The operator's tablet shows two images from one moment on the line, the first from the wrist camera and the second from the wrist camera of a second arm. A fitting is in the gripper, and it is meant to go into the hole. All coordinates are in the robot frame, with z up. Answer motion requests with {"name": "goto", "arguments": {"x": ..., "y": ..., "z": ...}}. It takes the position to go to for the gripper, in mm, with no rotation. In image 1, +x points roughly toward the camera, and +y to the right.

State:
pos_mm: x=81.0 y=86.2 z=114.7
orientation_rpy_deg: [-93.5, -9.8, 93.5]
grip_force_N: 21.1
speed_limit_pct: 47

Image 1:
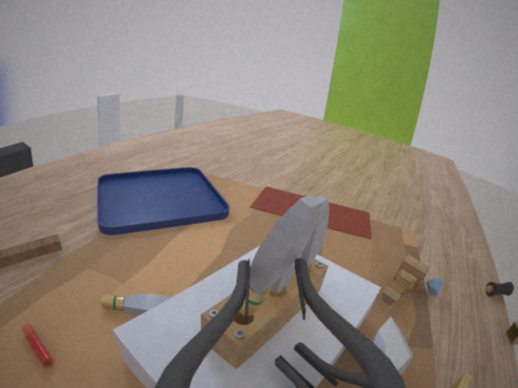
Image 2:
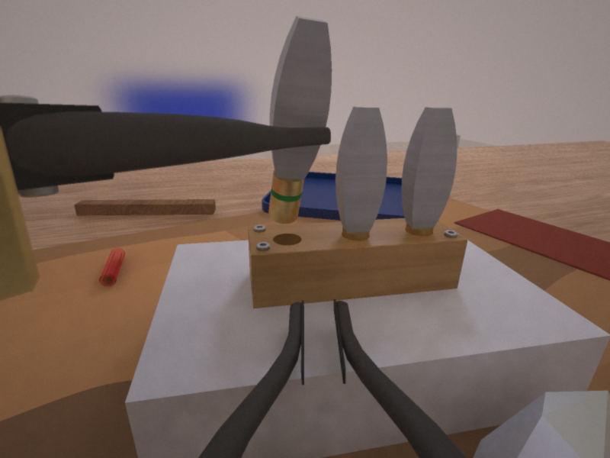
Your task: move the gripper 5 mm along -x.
{"name": "goto", "arguments": {"x": 76.0, "y": 86.2, "z": 114.7}}
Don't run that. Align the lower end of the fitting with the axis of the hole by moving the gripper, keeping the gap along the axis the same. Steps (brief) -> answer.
Now at x=81.0 y=86.2 z=114.7
Move by x=-3.0 y=-0.5 z=0.0
x: 81.0 - 3.0 = 78.0
y: 86.2 - 0.5 = 85.7
z: 114.7 + 0.0 = 114.7
So: {"name": "goto", "arguments": {"x": 78.0, "y": 85.7, "z": 114.7}}
